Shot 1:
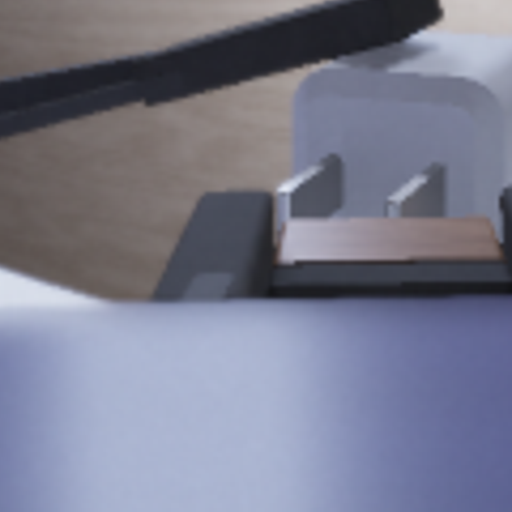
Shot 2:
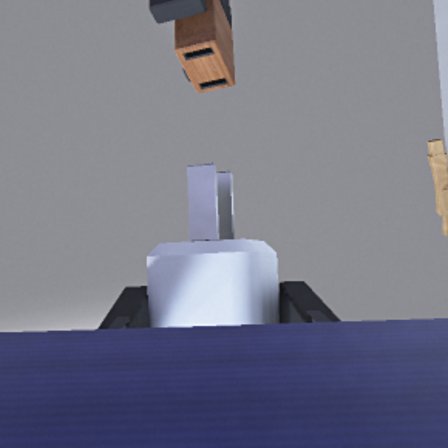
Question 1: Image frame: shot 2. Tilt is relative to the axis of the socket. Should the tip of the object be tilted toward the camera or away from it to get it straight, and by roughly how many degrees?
Away from the camera, 21°
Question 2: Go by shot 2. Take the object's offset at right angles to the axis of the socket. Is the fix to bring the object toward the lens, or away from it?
Away from the lens, 5.2 mm.
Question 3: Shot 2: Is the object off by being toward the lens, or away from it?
Toward the lens, 5.2 mm.
